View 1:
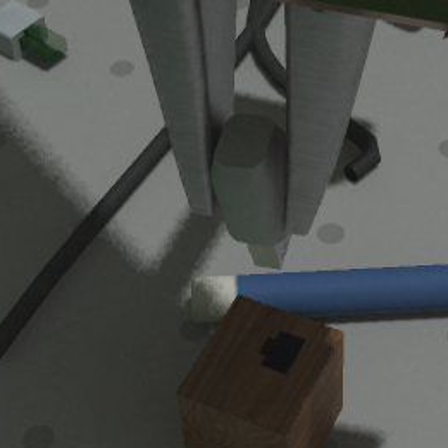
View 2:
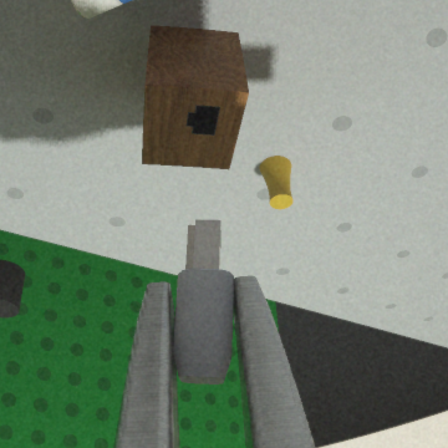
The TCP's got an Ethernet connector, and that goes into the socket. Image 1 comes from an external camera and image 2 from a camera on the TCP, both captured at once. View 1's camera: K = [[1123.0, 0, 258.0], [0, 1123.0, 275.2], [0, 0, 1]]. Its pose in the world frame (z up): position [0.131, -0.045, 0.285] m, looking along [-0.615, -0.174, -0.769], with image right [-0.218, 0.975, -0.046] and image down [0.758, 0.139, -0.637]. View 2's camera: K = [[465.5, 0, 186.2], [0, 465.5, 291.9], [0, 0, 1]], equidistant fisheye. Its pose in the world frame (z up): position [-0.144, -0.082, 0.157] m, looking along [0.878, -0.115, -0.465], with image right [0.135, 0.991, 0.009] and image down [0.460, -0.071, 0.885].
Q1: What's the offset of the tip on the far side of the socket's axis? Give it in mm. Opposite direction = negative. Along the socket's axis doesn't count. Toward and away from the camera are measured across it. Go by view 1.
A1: -0.7
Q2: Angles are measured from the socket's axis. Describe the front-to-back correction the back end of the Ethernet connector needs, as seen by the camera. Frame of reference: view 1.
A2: Leaning away from the camera
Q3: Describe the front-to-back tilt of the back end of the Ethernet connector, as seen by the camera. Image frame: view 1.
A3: Leaning toward the camera
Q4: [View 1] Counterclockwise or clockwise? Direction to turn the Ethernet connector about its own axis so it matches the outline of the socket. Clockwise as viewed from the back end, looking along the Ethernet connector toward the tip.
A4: clockwise
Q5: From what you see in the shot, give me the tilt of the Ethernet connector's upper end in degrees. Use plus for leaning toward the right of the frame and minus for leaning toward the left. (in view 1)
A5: -7°
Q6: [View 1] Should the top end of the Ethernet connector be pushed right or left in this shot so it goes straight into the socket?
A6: Right.
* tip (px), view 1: [274, 248]
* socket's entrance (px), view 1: [283, 352]
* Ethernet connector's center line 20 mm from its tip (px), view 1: [260, 199]
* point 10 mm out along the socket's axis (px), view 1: [282, 330]
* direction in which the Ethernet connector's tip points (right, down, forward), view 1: [0.16, 0.52, 0.84]
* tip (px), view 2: [208, 228]
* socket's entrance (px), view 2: [205, 120]
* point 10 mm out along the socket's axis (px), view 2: [206, 141]
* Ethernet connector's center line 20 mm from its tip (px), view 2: [205, 298]
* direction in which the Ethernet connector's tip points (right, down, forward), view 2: [0.06, -0.95, 0.31]
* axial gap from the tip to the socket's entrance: 43.8 mm
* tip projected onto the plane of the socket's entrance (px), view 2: [203, 122]
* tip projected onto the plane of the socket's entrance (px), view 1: [280, 354]
